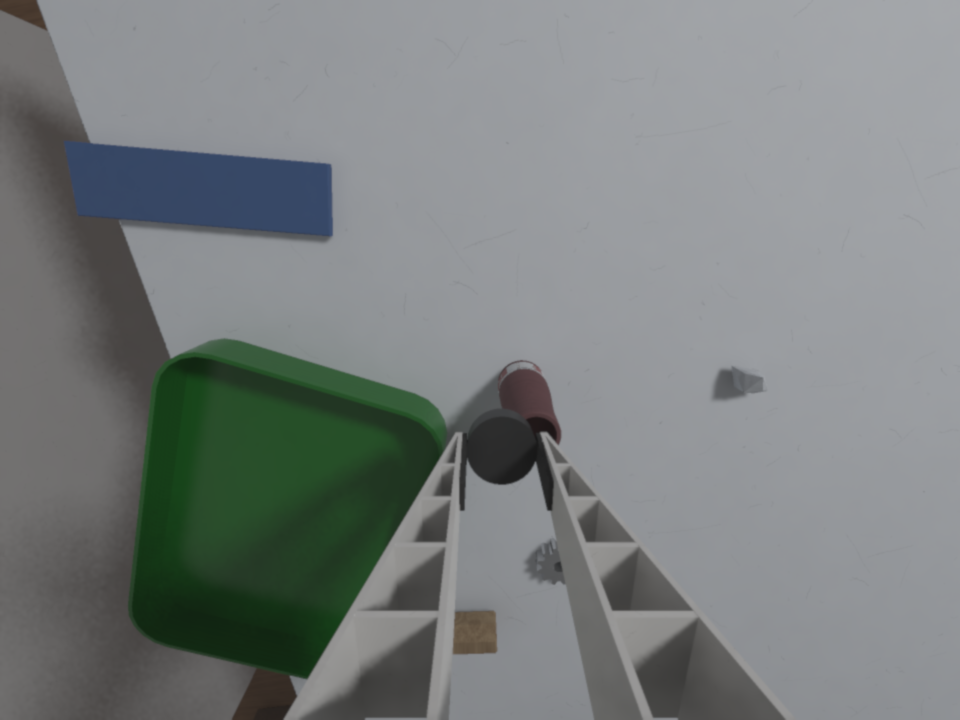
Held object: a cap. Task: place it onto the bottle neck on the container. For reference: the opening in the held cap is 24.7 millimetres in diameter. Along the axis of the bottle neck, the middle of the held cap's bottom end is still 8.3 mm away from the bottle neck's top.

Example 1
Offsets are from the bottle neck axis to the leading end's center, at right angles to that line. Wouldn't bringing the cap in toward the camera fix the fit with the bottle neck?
No
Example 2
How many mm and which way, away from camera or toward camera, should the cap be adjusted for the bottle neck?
5.2 mm away from the camera.
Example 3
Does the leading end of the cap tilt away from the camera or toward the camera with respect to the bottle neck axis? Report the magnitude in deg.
away, 9.4°
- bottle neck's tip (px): (535, 436)
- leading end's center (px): (500, 440)
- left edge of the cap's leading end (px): (467, 446)
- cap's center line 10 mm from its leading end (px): (501, 448)
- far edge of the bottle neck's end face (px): (539, 458)
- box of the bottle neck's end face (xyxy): [510, 413, 560, 458]
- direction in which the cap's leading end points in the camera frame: [0.00, -0.15, 0.99]
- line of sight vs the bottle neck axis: 27.8°
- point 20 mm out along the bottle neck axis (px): (541, 458)
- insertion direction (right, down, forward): [0.00, -0.31, 0.95]
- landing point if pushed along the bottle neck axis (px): (499, 432)
